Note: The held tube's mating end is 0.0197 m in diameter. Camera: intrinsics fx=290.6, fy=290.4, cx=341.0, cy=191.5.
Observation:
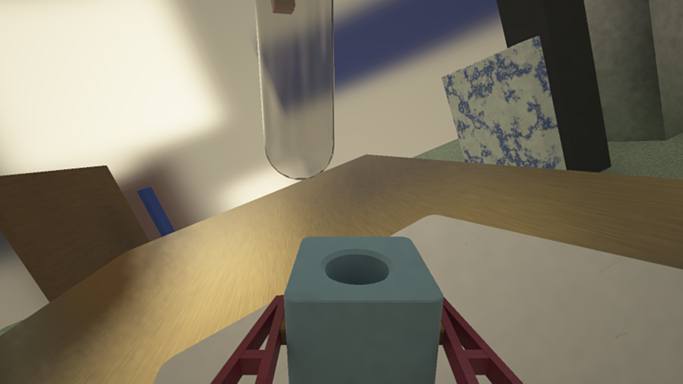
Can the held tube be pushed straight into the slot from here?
No. Move the held tube 16.6 mm right and 0.8 mm towards the camera. Then slide it straight in.
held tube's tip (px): [301, 178]
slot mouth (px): [356, 264]
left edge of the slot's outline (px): [324, 265]
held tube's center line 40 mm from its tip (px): [295, 27]
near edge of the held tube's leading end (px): [300, 180]
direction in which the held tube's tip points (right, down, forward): [0.00, 0.97, 0.24]
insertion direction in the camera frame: [0.00, 0.97, 0.24]
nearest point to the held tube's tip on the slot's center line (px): [358, 179]
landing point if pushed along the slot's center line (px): [304, 264]
